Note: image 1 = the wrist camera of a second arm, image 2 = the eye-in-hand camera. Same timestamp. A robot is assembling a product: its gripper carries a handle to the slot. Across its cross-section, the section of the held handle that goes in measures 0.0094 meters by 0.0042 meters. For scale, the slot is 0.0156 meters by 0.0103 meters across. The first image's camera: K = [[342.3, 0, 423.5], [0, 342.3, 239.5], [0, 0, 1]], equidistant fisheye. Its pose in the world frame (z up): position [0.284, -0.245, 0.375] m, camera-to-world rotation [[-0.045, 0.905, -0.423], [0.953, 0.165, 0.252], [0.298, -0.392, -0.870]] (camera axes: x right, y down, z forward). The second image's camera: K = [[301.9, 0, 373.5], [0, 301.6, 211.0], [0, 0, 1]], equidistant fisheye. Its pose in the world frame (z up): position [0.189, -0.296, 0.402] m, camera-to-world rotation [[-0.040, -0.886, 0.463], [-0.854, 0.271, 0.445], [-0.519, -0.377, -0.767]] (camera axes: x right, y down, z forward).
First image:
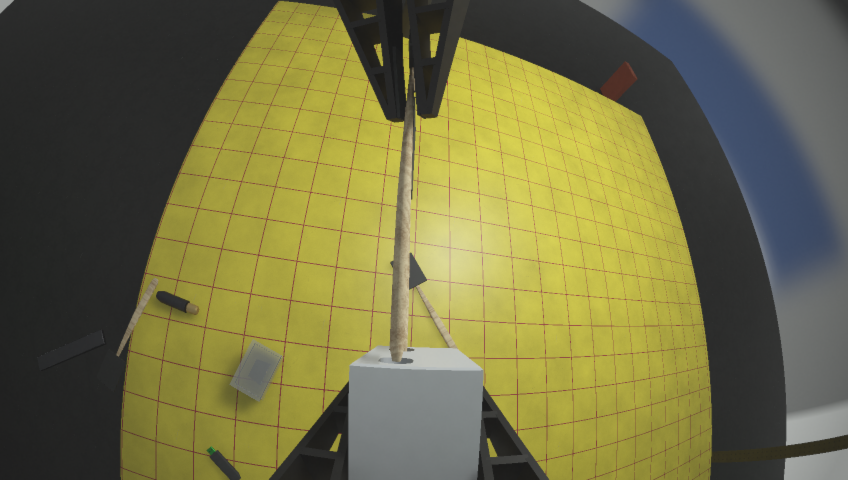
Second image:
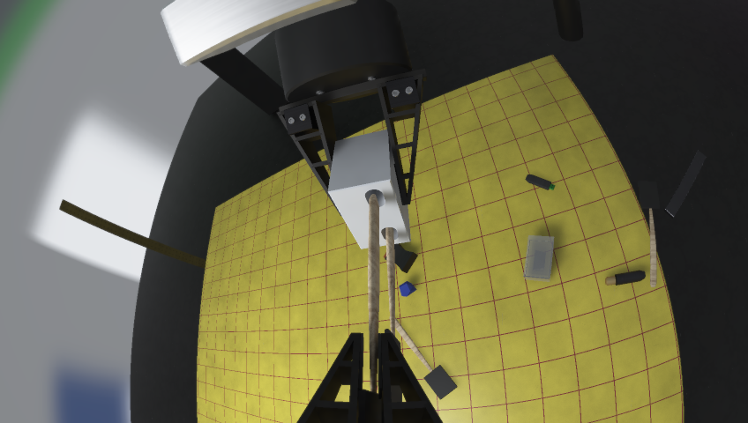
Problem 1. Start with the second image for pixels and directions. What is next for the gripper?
It's lined up and straight, so guide it straight in.

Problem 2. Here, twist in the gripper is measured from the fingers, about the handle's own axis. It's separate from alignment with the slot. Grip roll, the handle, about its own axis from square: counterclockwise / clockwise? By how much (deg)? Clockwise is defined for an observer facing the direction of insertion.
16 deg counterclockwise
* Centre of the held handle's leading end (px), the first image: (396, 360)
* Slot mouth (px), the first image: (396, 360)
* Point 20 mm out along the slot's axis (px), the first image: (398, 295)
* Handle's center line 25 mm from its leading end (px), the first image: (400, 278)
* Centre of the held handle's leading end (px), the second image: (374, 197)
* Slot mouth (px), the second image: (375, 198)
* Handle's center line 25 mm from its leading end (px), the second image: (374, 233)
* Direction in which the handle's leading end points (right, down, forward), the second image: [0.00, -0.77, 0.64]
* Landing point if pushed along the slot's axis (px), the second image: (374, 196)
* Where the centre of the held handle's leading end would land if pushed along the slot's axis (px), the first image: (396, 361)
